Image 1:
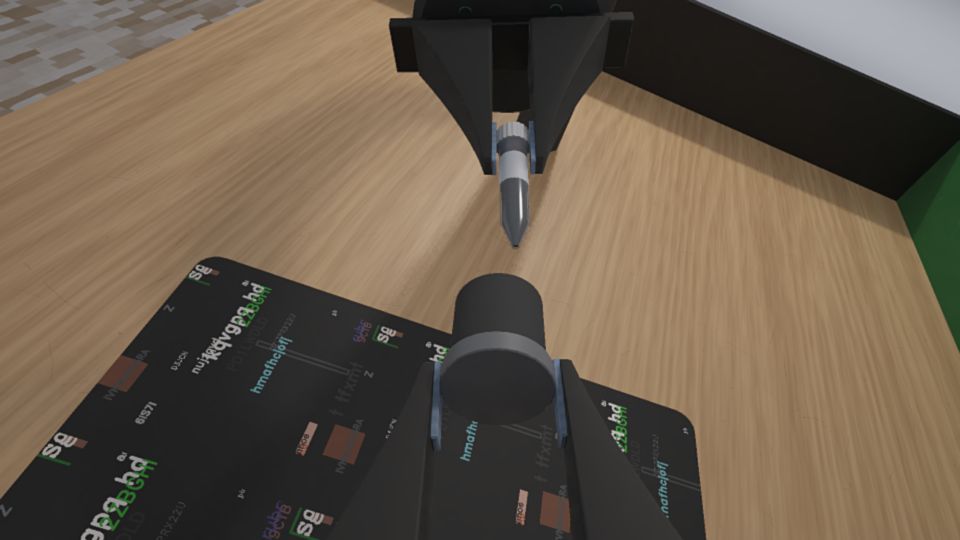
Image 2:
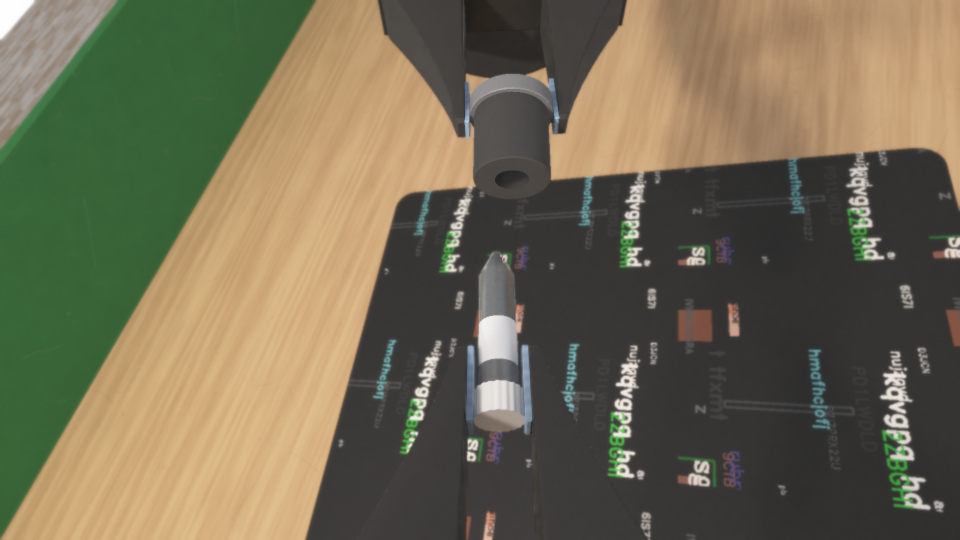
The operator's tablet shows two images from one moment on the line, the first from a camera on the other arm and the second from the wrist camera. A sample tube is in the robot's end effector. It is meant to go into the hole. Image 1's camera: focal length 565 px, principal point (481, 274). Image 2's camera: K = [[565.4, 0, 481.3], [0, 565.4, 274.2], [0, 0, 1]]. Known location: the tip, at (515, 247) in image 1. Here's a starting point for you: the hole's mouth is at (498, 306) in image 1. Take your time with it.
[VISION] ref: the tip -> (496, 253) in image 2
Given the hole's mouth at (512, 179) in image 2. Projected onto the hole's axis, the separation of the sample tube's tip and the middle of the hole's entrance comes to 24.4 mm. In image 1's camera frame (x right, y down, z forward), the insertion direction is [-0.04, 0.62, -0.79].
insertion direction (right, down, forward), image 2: [0.01, -0.92, 0.39]
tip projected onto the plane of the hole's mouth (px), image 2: (496, 177)
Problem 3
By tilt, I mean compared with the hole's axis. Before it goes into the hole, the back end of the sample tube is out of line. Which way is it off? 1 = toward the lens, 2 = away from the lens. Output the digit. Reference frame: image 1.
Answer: 1
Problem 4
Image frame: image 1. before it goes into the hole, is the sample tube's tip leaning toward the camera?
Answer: no
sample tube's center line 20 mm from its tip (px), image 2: (497, 313)
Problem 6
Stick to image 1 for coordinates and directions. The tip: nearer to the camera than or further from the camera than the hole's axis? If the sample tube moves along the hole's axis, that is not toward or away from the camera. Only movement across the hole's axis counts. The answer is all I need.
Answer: nearer
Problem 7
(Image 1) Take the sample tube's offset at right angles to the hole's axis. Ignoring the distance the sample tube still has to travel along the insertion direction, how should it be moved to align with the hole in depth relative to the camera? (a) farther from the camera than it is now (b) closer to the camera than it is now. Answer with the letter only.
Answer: a
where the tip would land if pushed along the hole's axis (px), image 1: (516, 301)
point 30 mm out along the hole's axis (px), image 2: (513, 274)
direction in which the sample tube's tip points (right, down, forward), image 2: [0.00, -0.77, 0.64]
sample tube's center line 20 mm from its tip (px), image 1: (514, 196)
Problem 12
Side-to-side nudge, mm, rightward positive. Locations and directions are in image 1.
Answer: -5 mm
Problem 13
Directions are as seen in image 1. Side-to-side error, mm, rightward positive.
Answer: 5 mm
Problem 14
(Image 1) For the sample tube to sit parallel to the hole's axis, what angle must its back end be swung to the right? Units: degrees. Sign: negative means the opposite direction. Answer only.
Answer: 1
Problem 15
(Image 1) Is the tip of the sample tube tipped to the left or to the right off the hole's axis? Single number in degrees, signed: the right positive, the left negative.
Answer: 1
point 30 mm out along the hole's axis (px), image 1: (500, 240)
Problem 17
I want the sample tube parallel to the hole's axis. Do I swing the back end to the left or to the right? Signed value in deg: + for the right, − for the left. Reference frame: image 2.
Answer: -1
